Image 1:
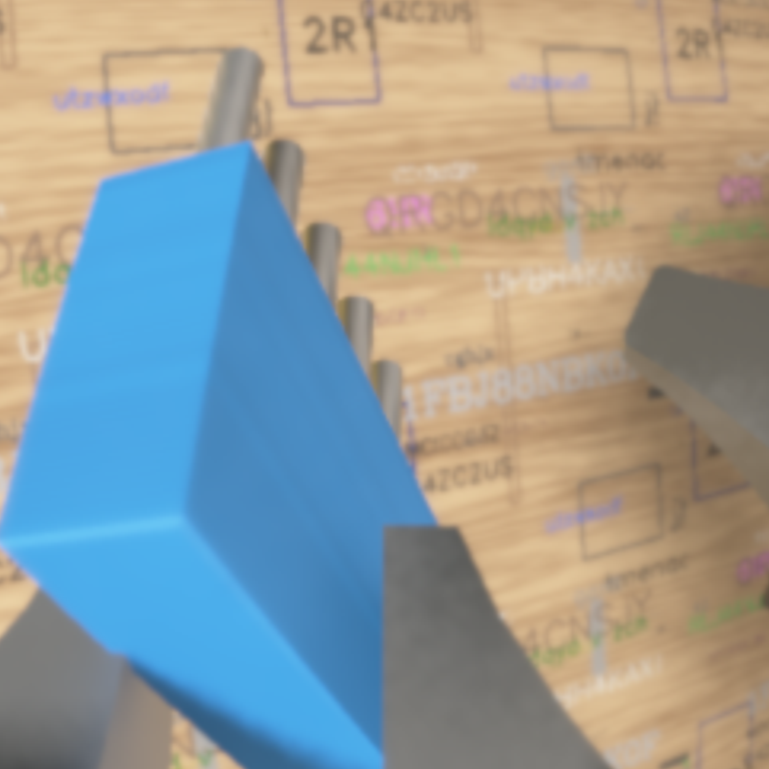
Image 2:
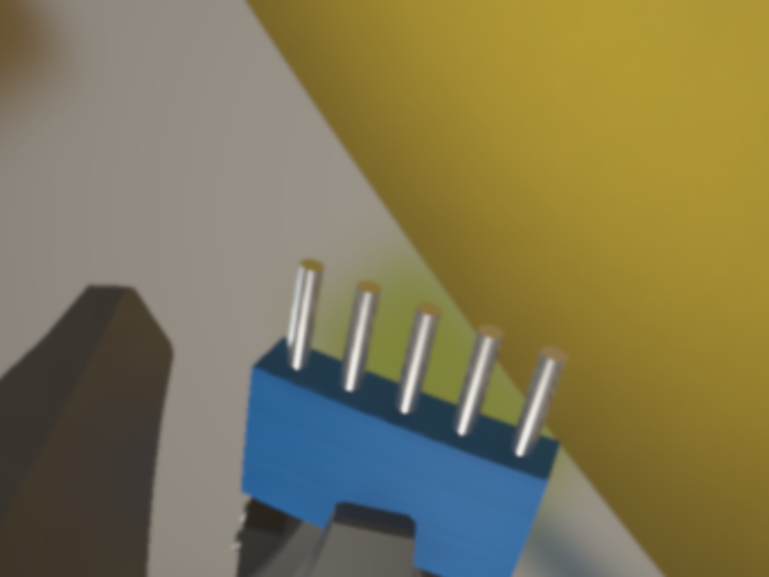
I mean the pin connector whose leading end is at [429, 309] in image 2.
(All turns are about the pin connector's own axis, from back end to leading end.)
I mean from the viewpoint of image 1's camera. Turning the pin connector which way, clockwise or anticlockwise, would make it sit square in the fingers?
Clockwise
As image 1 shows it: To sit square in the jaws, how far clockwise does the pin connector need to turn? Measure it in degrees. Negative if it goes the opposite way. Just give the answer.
17
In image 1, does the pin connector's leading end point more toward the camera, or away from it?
Away
